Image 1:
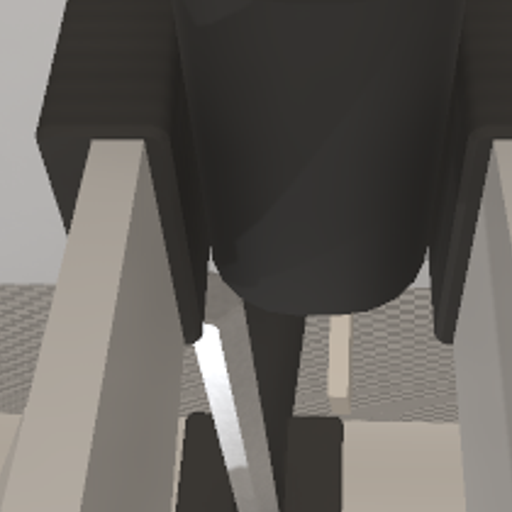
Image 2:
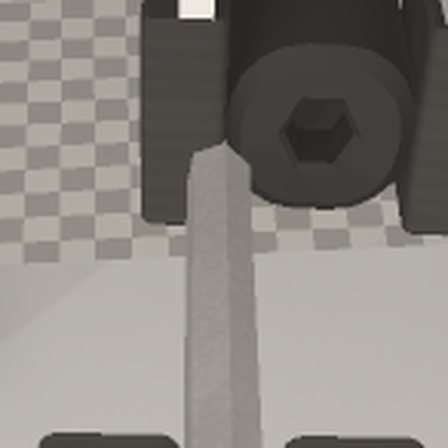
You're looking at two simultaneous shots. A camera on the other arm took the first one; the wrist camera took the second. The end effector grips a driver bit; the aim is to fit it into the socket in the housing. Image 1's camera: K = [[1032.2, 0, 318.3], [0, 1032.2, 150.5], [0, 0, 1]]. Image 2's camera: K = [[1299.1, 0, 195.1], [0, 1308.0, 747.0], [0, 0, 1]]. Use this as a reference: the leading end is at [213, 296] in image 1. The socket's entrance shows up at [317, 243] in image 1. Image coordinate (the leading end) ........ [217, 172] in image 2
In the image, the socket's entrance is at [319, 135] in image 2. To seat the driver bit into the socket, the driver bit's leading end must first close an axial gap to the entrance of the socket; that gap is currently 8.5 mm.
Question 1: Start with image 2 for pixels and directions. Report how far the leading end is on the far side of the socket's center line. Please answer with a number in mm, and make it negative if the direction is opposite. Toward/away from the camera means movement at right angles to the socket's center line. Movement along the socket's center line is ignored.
-1.2
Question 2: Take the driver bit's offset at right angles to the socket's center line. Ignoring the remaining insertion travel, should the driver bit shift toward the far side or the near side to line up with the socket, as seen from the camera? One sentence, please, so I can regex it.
It should shift toward the far side.
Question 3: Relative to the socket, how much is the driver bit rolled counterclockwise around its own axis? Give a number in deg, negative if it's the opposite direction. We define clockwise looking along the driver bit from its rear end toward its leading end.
19.8
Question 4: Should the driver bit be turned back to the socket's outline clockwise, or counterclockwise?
clockwise
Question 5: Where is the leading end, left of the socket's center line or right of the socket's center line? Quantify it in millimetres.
Left, 9.6 mm
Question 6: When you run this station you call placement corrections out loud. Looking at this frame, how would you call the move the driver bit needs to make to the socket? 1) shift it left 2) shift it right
2
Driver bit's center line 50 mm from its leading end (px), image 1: [254, 486]
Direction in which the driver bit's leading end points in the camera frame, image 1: [-0.03, -0.61, -0.79]
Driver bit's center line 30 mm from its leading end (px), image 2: [221, 370]
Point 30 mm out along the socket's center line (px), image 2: [330, 316]
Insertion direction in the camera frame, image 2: [0.03, -0.78, 0.62]
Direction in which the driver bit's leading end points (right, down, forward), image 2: [0.00, -0.78, 0.62]
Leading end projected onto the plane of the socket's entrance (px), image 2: [219, 127]
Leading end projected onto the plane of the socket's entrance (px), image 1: [204, 247]
